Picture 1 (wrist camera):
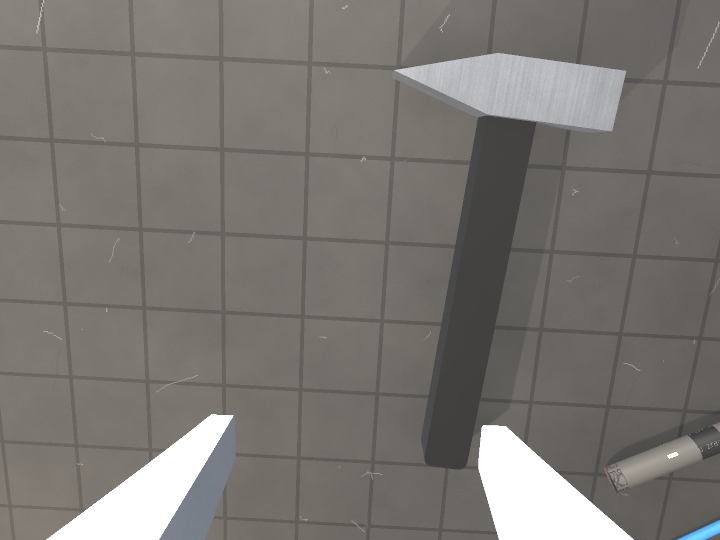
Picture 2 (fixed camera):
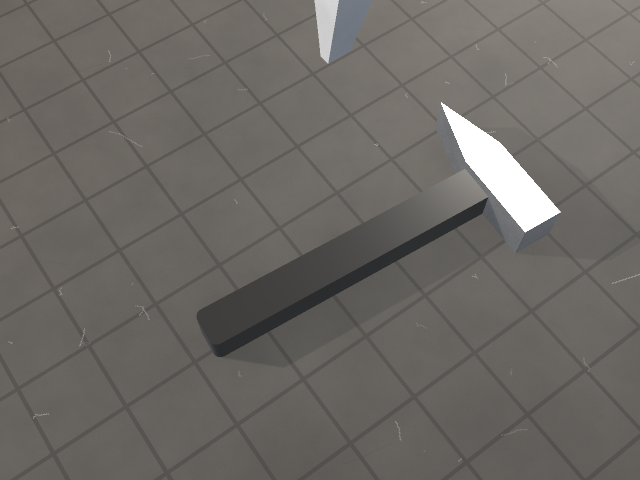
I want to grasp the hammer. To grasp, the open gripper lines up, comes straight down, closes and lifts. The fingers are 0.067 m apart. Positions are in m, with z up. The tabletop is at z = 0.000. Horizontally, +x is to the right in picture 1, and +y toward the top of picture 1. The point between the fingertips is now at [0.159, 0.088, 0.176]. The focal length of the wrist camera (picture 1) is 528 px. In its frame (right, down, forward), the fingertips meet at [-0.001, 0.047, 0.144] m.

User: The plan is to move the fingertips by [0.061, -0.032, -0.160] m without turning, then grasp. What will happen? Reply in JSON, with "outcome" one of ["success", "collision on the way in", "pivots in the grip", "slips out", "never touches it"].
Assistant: {"outcome": "pivots in the grip"}

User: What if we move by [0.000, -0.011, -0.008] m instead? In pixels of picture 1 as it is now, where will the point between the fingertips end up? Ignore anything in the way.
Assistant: [358, 460]

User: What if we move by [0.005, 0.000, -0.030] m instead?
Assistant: [373, 391]

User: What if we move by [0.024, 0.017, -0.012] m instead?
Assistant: [443, 364]

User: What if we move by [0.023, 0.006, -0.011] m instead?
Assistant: [438, 400]
